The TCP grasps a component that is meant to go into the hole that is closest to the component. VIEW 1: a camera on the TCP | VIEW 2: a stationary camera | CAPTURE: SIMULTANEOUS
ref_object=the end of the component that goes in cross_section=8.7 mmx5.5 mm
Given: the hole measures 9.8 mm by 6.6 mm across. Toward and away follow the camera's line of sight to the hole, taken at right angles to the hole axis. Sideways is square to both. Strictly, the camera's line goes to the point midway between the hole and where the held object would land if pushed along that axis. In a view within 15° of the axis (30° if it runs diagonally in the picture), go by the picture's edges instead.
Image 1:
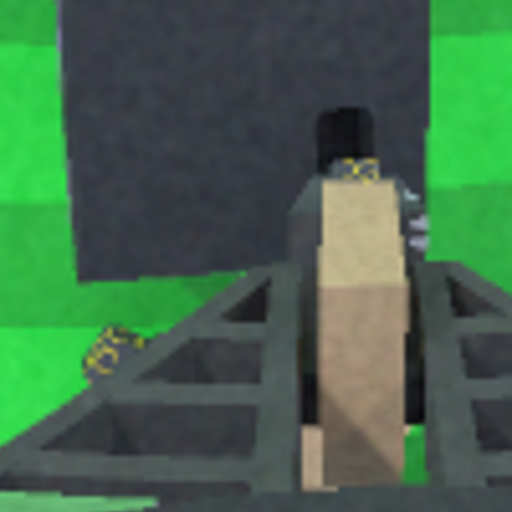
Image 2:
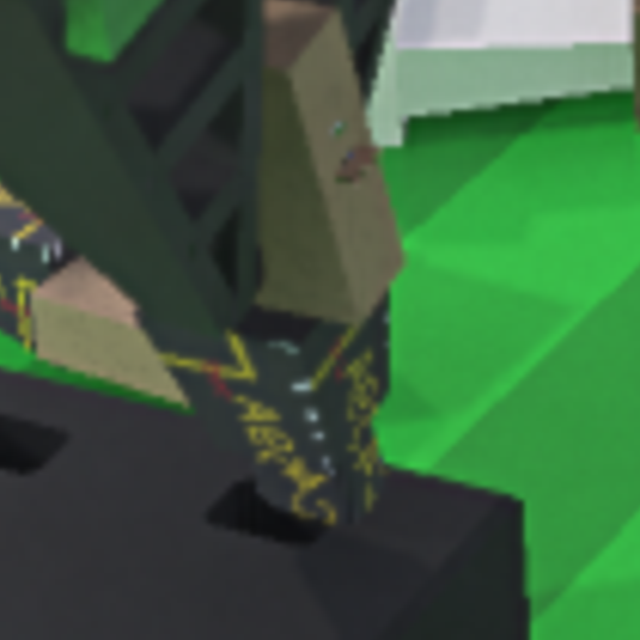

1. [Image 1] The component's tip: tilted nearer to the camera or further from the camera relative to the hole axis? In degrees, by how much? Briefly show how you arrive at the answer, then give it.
Tip at (353, 190)
30 mm back along its center line: (359, 309)
If it were straight, that would be at (425, 317)
The difference has a component of 34.5 px nearer to the camera
At about 8.55 px/mm, that's 34.5 / 8.55 = 4.0 mm
Its tail end leans asin(4.0 / 30) = 8° that way, so its tip points further from the camera
So: 8° further

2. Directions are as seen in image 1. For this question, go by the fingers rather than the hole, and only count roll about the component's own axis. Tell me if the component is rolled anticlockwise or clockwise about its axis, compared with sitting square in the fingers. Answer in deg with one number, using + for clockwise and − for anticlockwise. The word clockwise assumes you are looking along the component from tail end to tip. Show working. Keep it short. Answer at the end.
Across its tip, its midline runs from (332, 190) to (375, 190)
Square in the fingers, that would run from (332, 191) to (375, 190)
So it's rolled about 1° clockwise
So: 1

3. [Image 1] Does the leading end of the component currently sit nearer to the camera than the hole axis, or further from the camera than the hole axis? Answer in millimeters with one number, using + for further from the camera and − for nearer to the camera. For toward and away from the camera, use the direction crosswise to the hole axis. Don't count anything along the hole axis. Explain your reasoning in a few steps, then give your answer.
Image 1: tip at (353, 190), hole at (344, 146)
Image 2: tip at (327, 494), hole at (274, 512)
Let g be the gap along the axis, d the offset away from image 1's camera, and s the offset to the right in image 1
s ≈ -1.6 mm
In image 1 it looks 5.0 mm out along the axis: 0.45 g + 0.89 d + 0.01 s = 5.0
In image 2 it looks 0.9 mm out along the axis: 0.83 g - 0.08 d + 0.55 s = 0.9
Solving: g = 2.6 mm, d = 4.3 mm
So: 4.3

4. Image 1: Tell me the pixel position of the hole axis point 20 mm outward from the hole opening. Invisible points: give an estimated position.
(388, 221)

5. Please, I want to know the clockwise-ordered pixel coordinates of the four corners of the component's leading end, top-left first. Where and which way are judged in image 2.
(300, 463), (385, 482), (354, 526), (269, 506)

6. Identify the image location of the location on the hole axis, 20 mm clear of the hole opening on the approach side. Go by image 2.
(254, 284)

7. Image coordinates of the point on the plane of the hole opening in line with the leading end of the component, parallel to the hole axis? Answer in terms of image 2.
(329, 522)

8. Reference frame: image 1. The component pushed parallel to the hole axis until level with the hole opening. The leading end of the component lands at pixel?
(348, 181)
